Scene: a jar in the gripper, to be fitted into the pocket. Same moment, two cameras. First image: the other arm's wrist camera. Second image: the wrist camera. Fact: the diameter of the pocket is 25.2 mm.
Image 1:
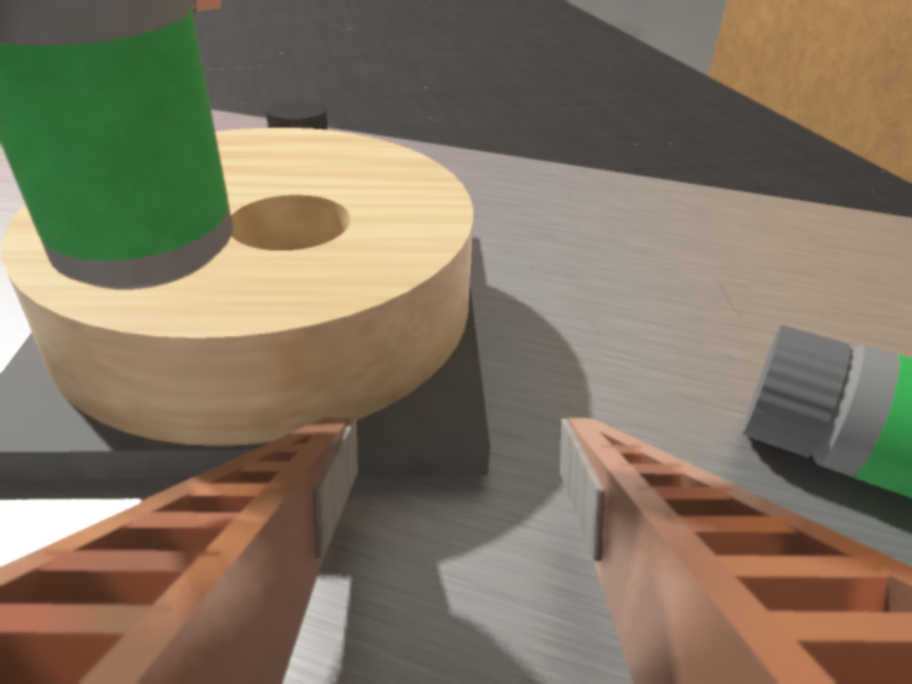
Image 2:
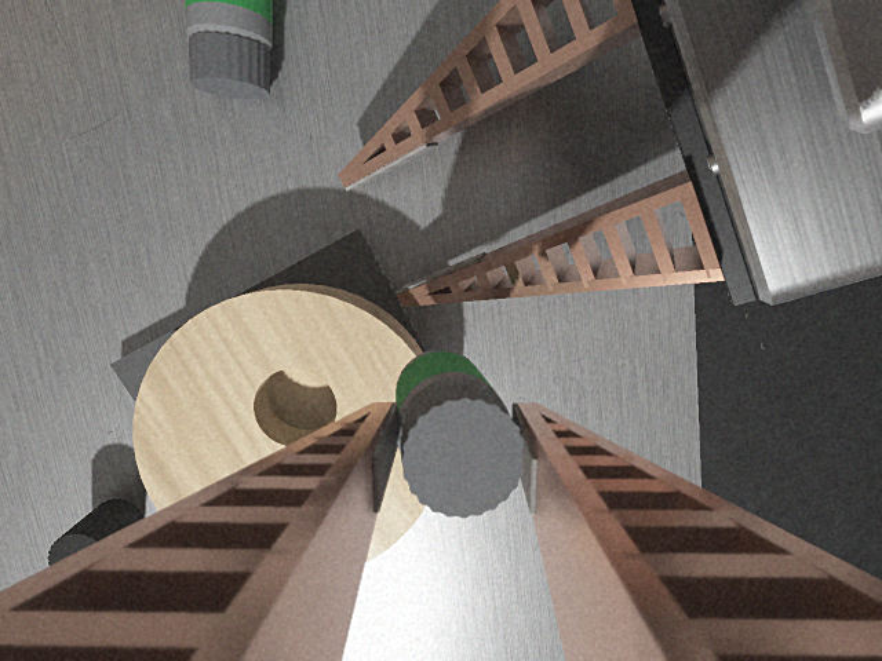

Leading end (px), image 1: (147, 248)
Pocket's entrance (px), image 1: (289, 220)
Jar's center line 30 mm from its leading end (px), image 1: (80, 20)
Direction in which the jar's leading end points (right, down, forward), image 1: [-0.03, 0.77, 0.64]
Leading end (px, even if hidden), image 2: (439, 391)
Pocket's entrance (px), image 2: (295, 408)
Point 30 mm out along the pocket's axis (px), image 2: (268, 444)
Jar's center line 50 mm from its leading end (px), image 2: (464, 458)
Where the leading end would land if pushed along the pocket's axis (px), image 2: (436, 375)
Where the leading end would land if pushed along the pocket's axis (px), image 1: (173, 346)

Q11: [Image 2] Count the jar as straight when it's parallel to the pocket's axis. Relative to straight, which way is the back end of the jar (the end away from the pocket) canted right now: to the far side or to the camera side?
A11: Camera side

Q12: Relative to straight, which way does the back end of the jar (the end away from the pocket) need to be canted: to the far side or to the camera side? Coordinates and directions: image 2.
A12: Far side

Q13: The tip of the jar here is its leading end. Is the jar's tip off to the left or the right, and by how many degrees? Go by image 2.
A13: The left, 2°

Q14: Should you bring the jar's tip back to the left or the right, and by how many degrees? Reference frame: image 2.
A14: The right, 2°

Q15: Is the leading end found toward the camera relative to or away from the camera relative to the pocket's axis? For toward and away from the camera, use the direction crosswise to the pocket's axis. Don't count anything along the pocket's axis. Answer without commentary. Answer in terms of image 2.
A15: Toward

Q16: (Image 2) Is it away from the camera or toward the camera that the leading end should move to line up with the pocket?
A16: Away

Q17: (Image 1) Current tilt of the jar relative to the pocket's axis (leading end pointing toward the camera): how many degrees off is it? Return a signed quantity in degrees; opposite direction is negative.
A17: -3

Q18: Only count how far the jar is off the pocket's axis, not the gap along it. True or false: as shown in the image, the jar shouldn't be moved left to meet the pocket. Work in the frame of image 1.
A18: True

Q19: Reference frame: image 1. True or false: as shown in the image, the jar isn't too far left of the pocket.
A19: False
